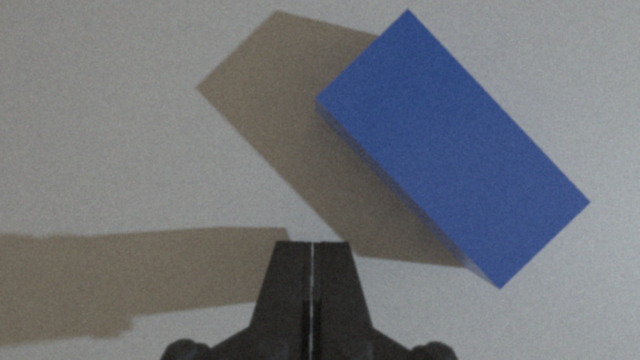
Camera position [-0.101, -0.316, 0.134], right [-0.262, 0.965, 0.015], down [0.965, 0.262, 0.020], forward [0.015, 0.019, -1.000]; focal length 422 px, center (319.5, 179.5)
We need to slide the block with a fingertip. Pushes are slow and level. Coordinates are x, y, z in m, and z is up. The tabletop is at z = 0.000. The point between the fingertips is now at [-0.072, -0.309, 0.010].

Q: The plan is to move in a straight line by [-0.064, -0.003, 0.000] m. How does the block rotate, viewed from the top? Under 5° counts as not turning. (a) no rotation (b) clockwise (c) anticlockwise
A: b

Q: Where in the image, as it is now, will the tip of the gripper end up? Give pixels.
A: [360, 62]

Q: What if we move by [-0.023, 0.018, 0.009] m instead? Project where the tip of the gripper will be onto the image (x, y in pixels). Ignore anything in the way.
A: [396, 217]

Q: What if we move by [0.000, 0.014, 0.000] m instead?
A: [356, 285]

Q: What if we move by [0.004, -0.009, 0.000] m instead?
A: [279, 277]
